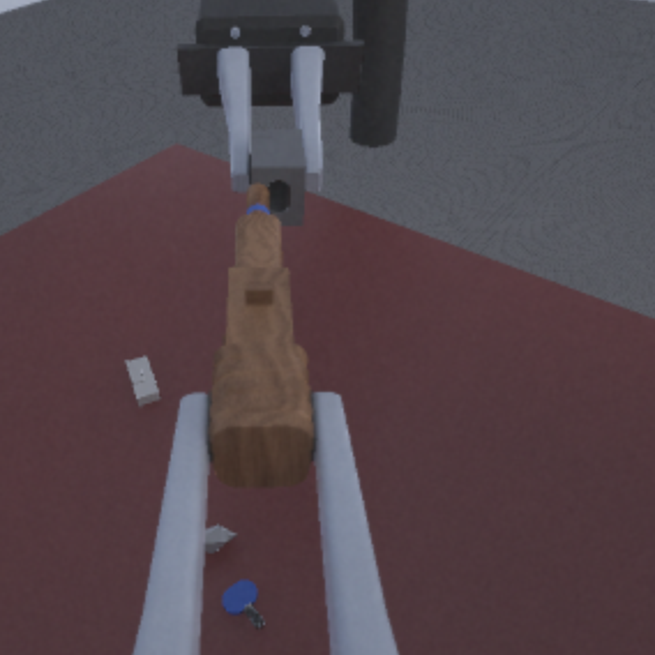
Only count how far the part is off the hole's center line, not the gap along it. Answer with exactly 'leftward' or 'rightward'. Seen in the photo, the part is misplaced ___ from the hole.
leftward
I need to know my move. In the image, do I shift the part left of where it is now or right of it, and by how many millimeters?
Right of it, 7.4 mm
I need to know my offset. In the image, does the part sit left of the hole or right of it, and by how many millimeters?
Left of it, 7.4 mm
